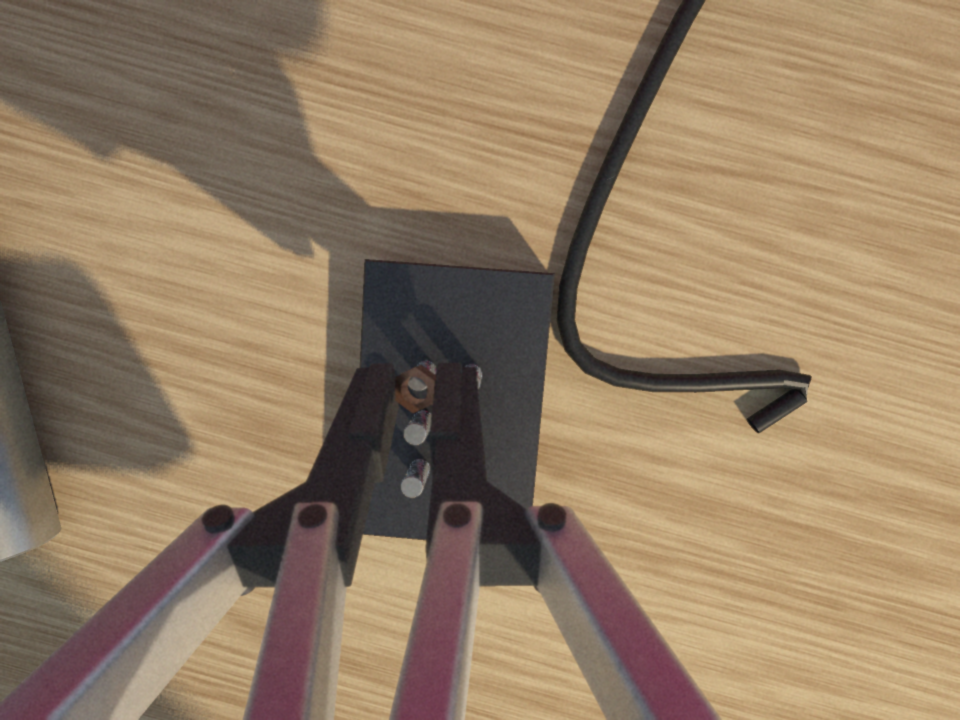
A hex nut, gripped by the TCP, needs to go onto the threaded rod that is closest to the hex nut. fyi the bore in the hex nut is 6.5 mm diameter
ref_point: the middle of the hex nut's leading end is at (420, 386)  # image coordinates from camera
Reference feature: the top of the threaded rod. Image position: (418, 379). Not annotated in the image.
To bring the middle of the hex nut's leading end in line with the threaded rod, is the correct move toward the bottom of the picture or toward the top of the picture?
Up

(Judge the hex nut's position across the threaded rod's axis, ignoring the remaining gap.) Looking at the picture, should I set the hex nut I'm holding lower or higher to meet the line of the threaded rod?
higher

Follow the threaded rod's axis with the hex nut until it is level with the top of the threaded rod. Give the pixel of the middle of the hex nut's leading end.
(423, 383)

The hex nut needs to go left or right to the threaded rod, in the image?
Left

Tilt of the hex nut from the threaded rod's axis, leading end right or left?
Right

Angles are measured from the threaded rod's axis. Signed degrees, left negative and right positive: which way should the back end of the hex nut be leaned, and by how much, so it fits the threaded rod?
+7.6°

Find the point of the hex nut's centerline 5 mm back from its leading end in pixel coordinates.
(414, 390)

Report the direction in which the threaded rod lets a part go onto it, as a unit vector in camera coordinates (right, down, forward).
[0.04, -0.13, 0.99]

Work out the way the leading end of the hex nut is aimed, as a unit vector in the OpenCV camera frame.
[0.17, -0.14, 0.97]

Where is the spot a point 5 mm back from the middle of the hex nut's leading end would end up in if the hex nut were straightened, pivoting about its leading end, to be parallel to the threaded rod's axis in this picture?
(417, 390)
